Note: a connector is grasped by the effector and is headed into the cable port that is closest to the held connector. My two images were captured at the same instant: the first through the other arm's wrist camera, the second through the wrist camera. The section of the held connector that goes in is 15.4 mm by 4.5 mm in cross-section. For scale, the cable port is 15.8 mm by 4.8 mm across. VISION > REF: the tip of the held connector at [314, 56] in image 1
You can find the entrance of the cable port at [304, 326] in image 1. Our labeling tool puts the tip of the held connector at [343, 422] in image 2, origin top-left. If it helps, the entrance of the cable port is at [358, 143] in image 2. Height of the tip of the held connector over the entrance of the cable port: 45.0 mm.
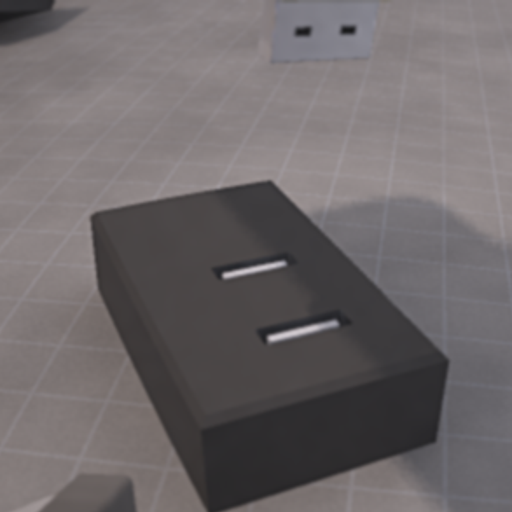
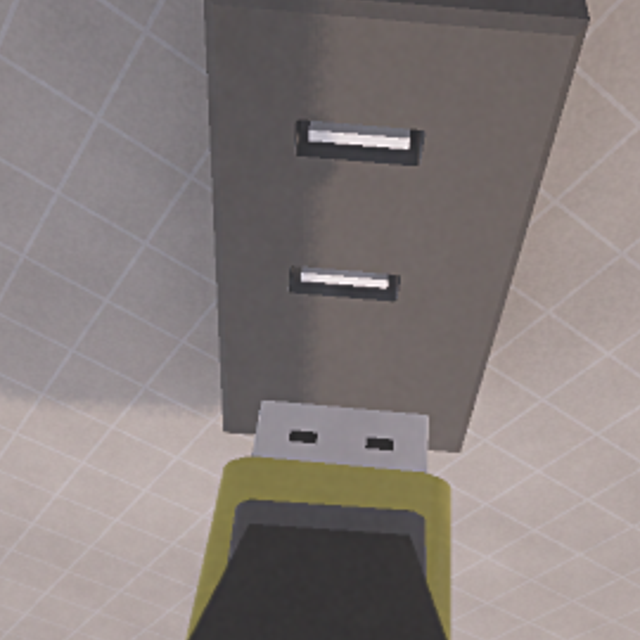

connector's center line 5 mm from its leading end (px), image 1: [319, 22]
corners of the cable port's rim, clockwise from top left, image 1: [253, 329], [340, 309], [353, 323], [265, 345]
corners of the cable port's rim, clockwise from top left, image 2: [295, 119], [426, 130], [419, 166], [293, 155]
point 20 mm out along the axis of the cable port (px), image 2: [351, 247]
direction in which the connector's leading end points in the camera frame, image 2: [0.10, -0.78, 0.62]
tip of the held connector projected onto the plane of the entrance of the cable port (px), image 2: [361, 148]
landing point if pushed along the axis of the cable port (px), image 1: [300, 324]

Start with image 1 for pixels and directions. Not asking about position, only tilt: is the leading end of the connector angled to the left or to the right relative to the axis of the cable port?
left

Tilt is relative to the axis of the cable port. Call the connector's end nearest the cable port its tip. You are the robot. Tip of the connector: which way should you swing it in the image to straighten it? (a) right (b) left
a

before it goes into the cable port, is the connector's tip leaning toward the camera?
no

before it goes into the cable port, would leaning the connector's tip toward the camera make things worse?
no
